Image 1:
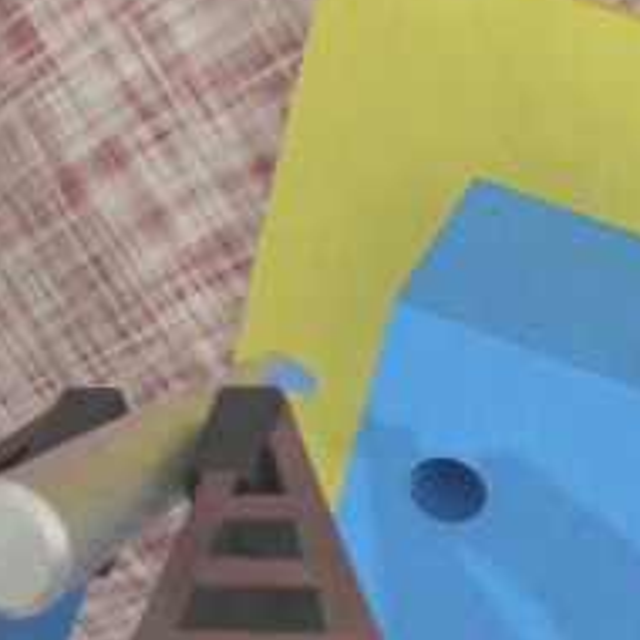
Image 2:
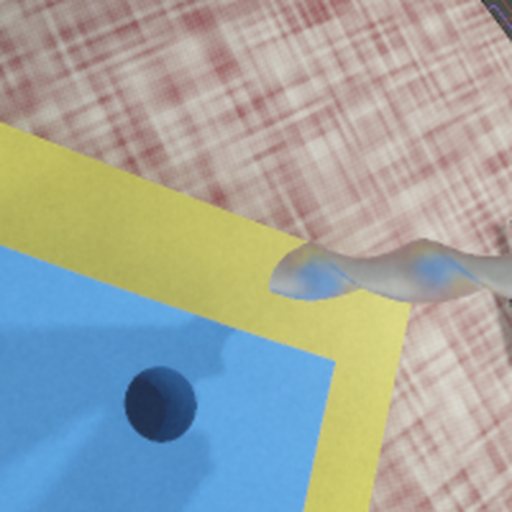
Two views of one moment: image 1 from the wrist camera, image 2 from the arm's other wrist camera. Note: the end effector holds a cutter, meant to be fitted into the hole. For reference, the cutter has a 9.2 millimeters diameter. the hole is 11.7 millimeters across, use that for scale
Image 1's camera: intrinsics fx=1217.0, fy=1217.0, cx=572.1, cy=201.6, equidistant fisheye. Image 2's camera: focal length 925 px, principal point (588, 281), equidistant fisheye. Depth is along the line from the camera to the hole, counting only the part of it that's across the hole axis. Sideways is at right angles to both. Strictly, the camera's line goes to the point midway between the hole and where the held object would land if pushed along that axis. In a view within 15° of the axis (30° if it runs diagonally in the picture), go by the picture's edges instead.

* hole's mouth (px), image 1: (446, 490)
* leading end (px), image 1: (290, 374)
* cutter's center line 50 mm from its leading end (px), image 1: (189, 436)
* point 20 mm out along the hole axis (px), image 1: (412, 572)
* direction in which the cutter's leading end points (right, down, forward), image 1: [-0.03, 0.02, 1.00]
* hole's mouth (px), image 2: (160, 404)
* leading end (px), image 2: (285, 270)
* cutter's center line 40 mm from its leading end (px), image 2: (486, 271)
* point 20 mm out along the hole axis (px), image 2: (190, 397)
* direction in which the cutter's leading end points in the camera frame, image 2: [-0.86, -0.01, 0.51]
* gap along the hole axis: 5 mm
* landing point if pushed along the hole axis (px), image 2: (275, 276)
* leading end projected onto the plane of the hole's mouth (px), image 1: (302, 357)
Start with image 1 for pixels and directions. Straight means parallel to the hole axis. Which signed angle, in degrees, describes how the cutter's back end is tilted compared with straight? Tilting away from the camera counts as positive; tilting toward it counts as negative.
-23°
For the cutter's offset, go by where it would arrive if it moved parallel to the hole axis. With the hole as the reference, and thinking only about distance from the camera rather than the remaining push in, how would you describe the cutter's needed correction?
Further from the camera
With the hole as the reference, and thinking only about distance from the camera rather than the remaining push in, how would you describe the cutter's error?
Closer to the camera than the target
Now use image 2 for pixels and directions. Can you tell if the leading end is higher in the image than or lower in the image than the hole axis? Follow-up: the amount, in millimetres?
higher, 11 mm
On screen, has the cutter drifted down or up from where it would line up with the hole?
Up
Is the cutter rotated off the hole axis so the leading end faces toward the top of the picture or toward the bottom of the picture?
up
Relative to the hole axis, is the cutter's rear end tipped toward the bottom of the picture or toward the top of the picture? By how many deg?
down, 16 degrees
